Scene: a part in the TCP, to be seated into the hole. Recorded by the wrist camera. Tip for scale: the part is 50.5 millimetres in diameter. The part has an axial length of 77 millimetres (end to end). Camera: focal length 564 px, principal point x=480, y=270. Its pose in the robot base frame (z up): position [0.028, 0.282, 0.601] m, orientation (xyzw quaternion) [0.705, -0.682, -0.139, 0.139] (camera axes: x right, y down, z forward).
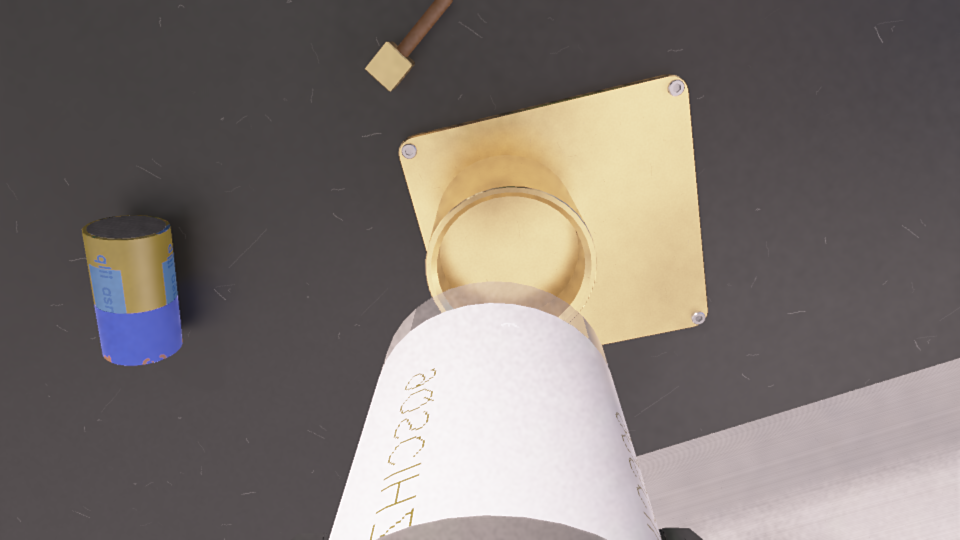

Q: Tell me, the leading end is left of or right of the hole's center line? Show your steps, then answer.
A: Leading end at x=495, y=374, hole at x=511, y=270
Gap along the axis ≈ 78.8 mm
Pushed straight in, it lands at x=491, y=252
Its miss has a component of 18.6 px left
Scale that way ≈ 2.76 px/mm
Offset = 18.6 / 2.76 = 6.7 mm
=> Left

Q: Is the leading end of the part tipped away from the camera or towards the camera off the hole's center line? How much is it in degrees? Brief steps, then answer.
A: If it were straight, the part would be seen about 33° from end-on
It's seen about 36° from end-on
Its tail end leans 36 - 33 = 3° away from the camera, so its leading end points towards the camera
=> 3° towards

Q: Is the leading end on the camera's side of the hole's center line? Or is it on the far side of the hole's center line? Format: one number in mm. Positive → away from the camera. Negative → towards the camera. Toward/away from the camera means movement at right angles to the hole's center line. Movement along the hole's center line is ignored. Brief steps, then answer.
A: Leading end at x=495, y=374, hole at x=511, y=270
Gap along the axis ≈ 78.8 mm
Pushed straight in, it lands at x=491, y=252
Its miss has a component of 19.1 px towards the camera
Scale that way ≈ 2.56 px/mm
Offset = 19.1 / 2.56 = 7.5 mm
=> -7.5

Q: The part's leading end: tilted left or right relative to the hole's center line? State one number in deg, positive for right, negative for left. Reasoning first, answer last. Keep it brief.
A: Leading end at x=495, y=374
30 mm back along its center line: x=495, y=472
If it were straight, that would be at x=498, y=466
The difference has a component of 4.1 px left
At about 5.47 px/mm, that's 4.1 / 5.47 = 0.7 mm
Its tail end leans asin(0.7 / 30) = 1° that way, so its leading end points right
=> 1

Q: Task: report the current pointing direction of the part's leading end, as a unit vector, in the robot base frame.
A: [0.05, -0.02, -1.00]

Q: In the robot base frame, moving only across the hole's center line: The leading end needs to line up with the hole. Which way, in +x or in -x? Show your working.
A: Move right ≈ 6.7 mm, along [0.12, -0.99, 0.00]
Move away from the camera ≈ 7.5 mm, along [-0.99, -0.12, 0.00]
x: 6.7 × 0.12 + 7.5 × -0.99 = -6.6 mm
=> -x

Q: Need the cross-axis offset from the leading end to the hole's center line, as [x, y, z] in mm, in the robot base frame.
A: [-6.6, -7.6, 0.0]

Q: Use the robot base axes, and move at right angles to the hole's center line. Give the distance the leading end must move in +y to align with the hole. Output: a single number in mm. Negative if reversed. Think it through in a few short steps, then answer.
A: Move right ≈ 6.7 mm, along [0.12, -0.99, 0.00]
Move away from the camera ≈ 7.5 mm, along [-0.99, -0.12, 0.00]
y: 6.7 × -0.99 + 7.5 × -0.12 = -7.5 mm
=> -7.5
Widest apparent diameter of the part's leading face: 201 px
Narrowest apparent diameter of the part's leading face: 164 px
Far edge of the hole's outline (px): x=515, y=335
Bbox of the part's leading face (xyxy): [395, 285, 596, 451]
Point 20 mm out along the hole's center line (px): x=513, y=293
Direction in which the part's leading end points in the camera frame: [0.03, -0.43, 0.90]
